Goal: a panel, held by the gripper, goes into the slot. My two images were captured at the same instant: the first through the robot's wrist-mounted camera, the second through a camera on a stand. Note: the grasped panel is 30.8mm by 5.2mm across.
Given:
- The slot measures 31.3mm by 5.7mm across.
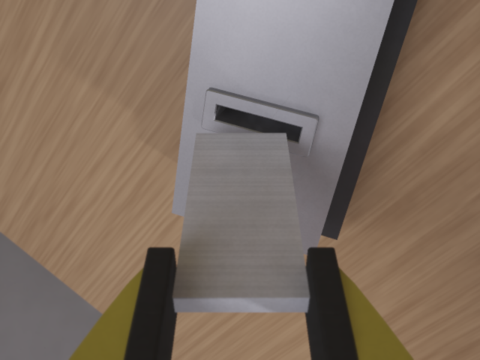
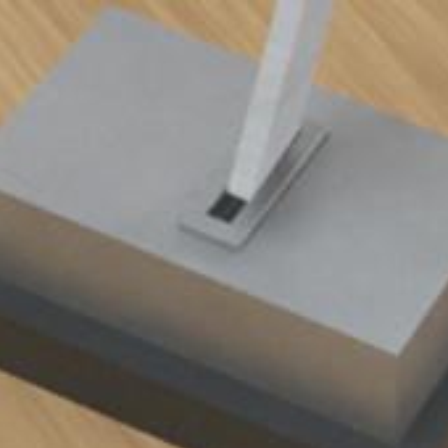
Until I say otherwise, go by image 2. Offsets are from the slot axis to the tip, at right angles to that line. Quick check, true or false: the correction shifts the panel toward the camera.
False
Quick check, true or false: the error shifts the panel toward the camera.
True
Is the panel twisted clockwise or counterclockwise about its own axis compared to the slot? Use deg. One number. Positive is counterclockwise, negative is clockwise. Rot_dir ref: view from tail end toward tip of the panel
+9
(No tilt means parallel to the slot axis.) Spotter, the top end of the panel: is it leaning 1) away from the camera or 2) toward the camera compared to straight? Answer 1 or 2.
1
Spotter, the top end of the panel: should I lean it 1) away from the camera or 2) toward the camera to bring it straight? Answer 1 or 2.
2
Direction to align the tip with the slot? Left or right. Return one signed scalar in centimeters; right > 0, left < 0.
-0.18
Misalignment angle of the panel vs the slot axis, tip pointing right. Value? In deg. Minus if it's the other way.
-15
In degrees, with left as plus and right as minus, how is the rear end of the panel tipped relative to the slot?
-15°
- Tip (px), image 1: [241, 139]
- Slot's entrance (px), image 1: [257, 123]
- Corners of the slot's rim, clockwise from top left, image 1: [216, 105], [301, 127], [297, 142], [214, 119]
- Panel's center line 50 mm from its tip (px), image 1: [241, 240]
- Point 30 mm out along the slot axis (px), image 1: [232, 156]
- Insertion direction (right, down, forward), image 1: [0.27, -0.43, 0.86]
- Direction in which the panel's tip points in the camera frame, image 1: [0.00, -0.60, 0.80]
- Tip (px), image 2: [262, 163]
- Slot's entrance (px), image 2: [254, 171]
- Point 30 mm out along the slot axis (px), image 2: [249, 67]
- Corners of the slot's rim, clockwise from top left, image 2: [278, 122], [300, 131], [229, 222], [206, 213]
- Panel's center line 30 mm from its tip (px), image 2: [295, 42]
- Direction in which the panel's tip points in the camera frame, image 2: [-0.29, 0.69, 0.66]
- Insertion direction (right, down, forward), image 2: [-0.05, 0.55, 0.83]
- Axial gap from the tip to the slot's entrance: 0.73 cm
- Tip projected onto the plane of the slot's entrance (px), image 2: [263, 187]
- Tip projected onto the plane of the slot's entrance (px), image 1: [246, 131]
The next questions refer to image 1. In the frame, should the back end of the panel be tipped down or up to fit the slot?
up
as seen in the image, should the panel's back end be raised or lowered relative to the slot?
it should be raised.
